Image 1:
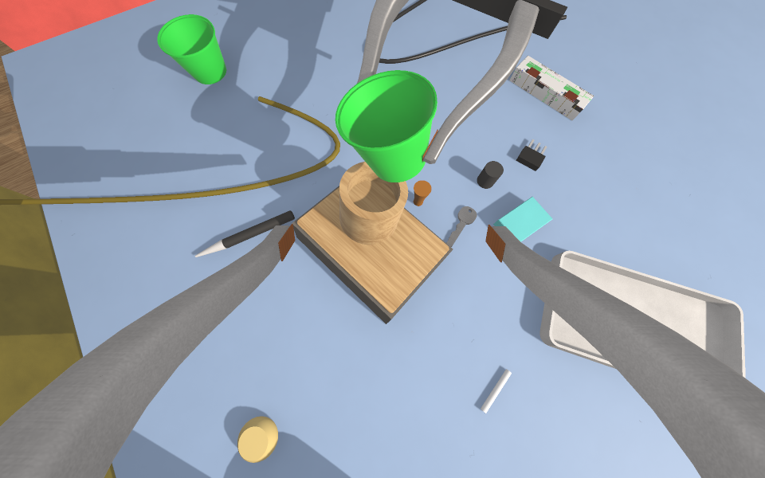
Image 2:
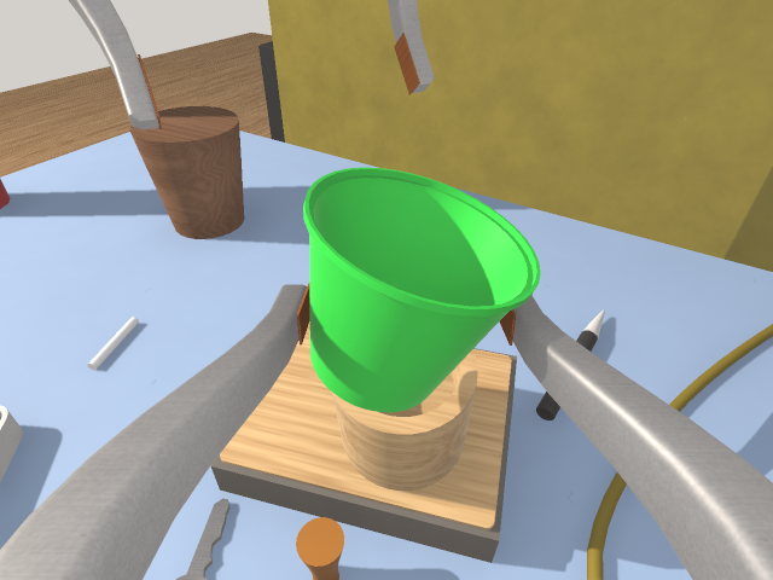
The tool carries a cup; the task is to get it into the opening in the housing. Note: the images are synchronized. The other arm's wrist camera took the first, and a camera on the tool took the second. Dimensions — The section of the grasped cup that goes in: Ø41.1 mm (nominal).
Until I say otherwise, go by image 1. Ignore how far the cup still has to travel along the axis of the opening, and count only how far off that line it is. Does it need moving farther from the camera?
No.
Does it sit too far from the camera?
Yes.
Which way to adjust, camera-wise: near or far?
Near.
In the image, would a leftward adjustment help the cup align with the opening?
Yes
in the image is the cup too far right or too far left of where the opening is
too far right
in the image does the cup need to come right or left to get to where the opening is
left
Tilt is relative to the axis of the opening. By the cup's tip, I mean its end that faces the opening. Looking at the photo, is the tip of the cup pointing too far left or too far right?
It's pointing too far right.
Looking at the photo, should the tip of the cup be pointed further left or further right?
It should be pointed further left.
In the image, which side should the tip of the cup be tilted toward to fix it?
Left
